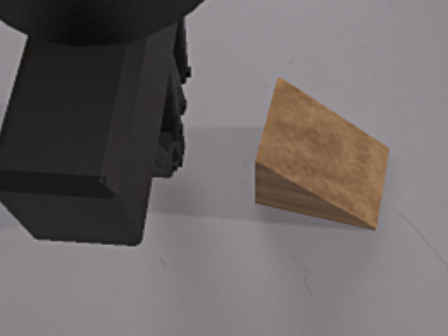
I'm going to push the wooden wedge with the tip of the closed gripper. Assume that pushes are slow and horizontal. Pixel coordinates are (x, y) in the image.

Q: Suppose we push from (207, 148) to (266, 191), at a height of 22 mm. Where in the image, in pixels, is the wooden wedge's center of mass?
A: (308, 158)

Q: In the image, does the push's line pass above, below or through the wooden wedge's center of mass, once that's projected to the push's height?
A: Below it

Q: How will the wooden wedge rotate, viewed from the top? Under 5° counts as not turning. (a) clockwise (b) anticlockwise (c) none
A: b
